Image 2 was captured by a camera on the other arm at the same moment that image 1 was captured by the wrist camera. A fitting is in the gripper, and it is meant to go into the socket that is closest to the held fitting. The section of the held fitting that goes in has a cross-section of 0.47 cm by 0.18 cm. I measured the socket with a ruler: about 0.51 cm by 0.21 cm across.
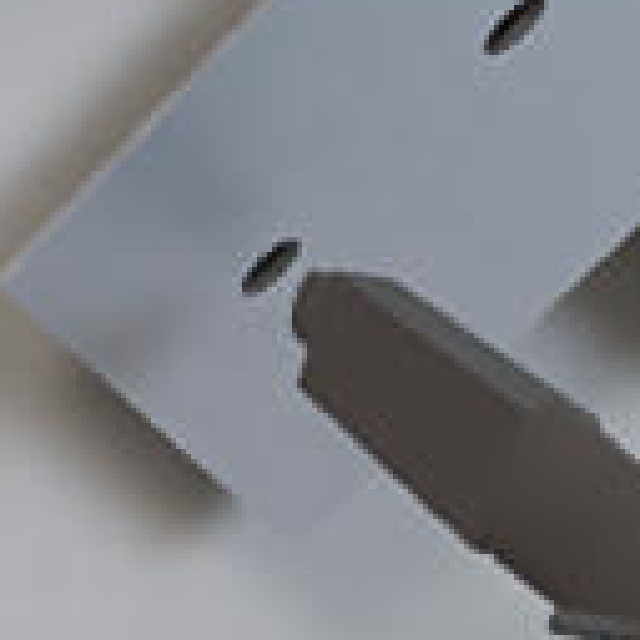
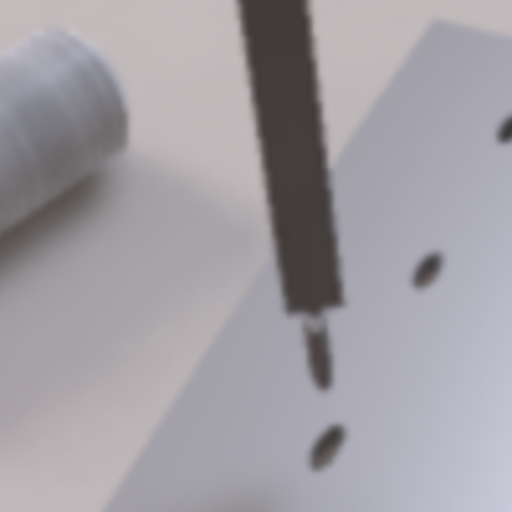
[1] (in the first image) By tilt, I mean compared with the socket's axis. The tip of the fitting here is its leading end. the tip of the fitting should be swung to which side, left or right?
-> left
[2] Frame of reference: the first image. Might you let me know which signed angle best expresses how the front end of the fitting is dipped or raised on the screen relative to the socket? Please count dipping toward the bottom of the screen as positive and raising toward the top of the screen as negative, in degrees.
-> +4°
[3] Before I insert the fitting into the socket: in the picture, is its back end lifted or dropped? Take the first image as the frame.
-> Lifted
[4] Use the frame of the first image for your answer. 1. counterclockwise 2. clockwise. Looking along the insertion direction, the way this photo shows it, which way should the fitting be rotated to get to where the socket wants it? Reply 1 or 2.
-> 2
